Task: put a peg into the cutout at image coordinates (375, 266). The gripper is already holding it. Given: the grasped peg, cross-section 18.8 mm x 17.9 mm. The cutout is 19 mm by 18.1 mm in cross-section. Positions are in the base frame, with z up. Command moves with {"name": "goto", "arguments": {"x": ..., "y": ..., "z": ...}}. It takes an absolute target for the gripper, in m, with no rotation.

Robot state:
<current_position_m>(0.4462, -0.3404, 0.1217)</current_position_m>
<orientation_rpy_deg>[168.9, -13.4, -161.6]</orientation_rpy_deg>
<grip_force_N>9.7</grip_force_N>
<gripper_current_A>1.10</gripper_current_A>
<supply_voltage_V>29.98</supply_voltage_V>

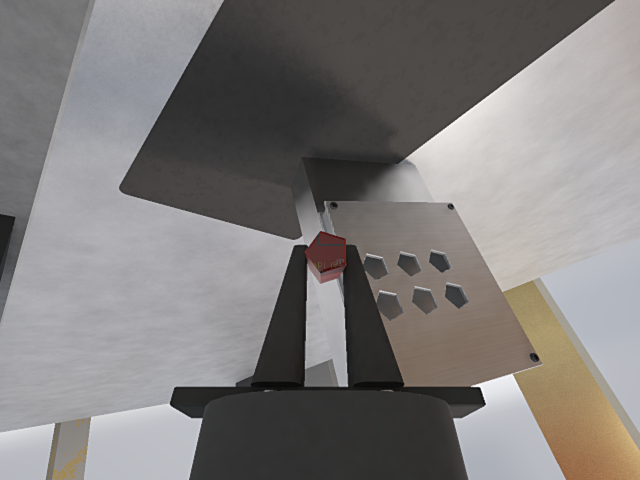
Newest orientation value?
[168.9, -13.4, -161.6]
